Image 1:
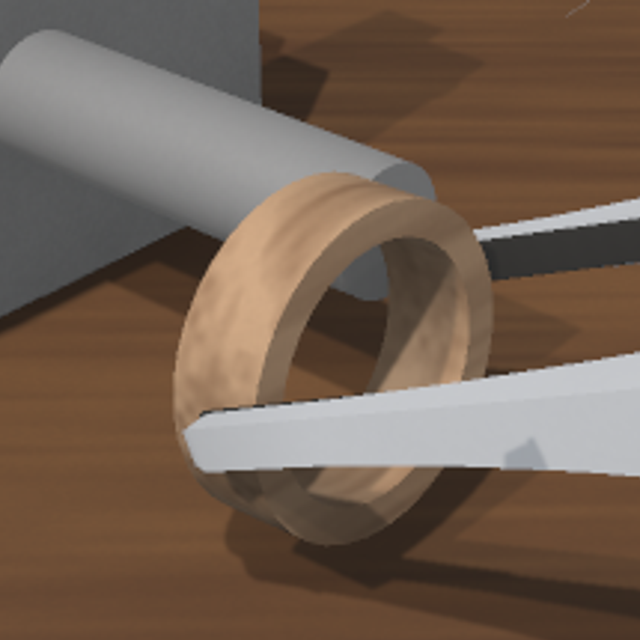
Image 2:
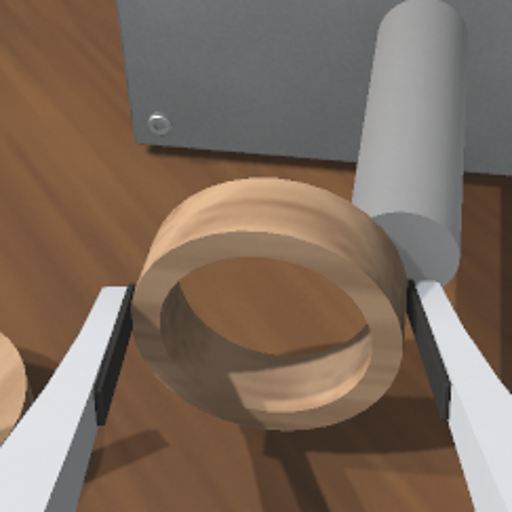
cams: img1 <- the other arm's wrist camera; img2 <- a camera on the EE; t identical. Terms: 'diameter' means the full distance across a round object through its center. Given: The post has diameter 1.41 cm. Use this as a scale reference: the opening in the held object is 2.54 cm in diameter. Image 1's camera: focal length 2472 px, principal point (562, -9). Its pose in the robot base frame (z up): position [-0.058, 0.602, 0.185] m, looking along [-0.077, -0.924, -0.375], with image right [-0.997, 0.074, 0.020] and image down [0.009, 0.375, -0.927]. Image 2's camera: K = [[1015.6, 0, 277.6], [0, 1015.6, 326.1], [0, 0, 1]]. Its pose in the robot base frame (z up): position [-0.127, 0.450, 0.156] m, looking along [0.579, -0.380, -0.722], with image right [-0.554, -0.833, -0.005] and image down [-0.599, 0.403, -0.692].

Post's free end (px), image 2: (401, 256)
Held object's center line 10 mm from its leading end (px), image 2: (264, 339)
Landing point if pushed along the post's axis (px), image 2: (279, 273)
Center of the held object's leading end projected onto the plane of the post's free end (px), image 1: (282, 333)

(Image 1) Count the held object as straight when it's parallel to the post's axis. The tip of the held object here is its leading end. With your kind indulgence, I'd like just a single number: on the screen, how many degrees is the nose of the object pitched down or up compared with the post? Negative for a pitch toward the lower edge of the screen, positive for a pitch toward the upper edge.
-2.0°

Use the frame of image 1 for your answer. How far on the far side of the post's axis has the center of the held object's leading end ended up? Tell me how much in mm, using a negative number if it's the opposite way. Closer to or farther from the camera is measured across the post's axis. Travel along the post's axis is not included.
-9.2

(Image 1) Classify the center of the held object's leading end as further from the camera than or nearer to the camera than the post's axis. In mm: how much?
Nearer, 9.2 mm
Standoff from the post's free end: 2.0 mm
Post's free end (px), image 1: (389, 231)

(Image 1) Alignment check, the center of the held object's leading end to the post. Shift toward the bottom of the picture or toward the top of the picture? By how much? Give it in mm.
Up, 12.7 mm

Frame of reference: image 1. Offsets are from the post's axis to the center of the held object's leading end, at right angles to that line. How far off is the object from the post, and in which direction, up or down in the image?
12.7 mm down
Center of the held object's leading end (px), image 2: (277, 283)
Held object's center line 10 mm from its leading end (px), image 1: (378, 371)
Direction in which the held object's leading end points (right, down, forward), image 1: [-0.79, -0.20, 0.58]
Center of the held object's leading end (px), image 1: (298, 340)
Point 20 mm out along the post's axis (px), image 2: (389, 380)

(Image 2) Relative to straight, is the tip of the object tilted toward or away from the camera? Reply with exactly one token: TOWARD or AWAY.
AWAY
